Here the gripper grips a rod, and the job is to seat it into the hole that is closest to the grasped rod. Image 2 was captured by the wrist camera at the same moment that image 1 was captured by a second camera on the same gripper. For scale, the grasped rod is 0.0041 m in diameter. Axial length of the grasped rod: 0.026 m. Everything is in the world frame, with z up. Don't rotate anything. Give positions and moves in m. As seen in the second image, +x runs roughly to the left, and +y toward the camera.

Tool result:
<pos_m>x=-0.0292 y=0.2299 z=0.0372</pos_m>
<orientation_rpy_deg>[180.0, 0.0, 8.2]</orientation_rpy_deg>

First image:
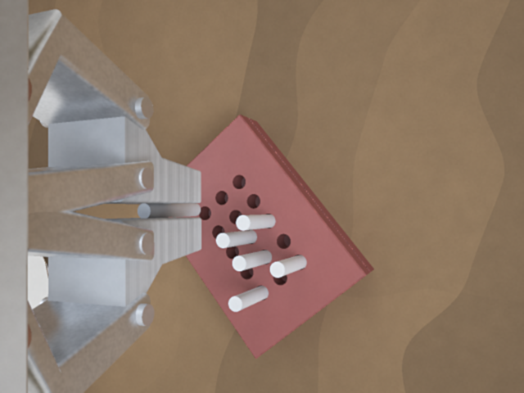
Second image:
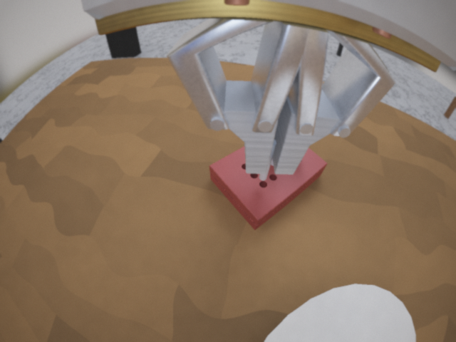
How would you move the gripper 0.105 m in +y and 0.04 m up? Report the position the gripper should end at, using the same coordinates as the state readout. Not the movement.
x=-0.0292 y=0.3349 z=0.0772
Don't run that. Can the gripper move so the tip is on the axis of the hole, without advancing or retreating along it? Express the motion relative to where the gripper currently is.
x=-0.0012 y=-0.0001 z=0.0000
